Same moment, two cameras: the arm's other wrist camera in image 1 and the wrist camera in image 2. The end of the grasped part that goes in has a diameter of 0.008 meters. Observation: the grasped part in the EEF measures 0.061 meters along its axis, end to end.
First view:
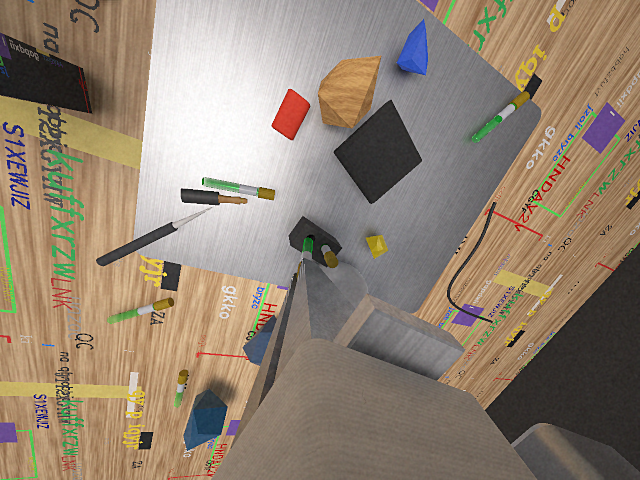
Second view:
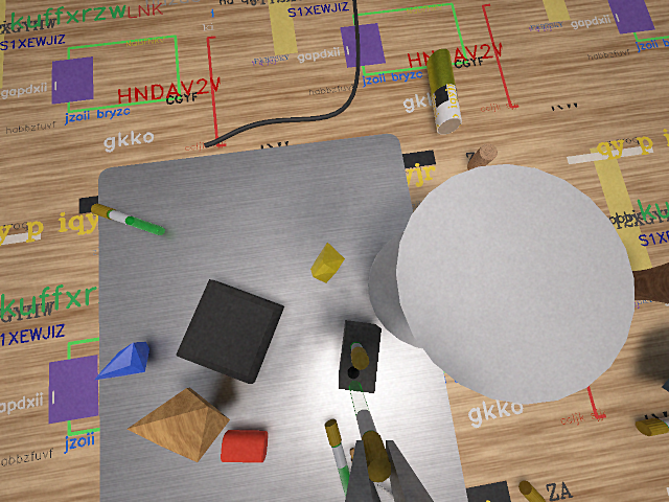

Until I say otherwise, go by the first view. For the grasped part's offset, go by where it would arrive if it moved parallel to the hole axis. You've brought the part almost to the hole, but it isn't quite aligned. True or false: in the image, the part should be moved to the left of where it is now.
False
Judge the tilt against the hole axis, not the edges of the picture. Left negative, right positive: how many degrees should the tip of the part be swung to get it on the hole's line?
-10°
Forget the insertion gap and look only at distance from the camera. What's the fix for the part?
Move it away from the camera.
